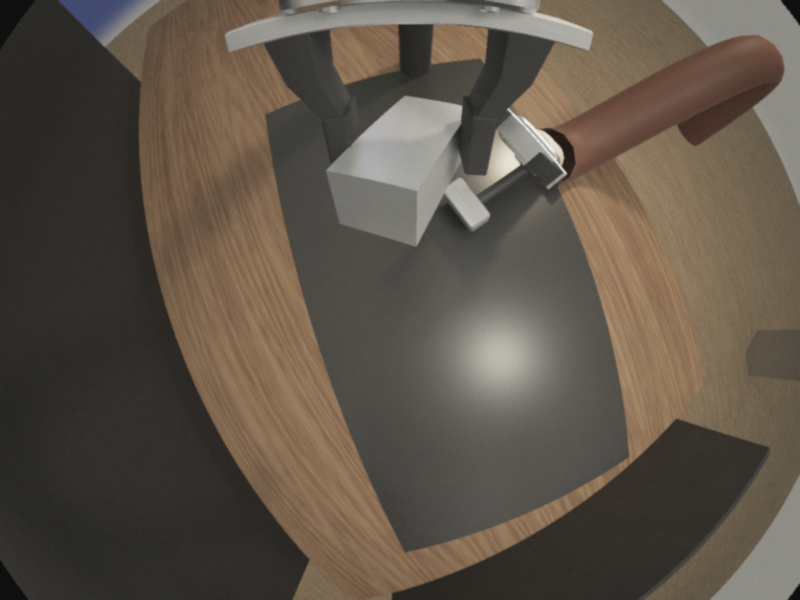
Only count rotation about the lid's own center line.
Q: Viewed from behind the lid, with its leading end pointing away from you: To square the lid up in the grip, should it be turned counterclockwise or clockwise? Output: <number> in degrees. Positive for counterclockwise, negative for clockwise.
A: 23
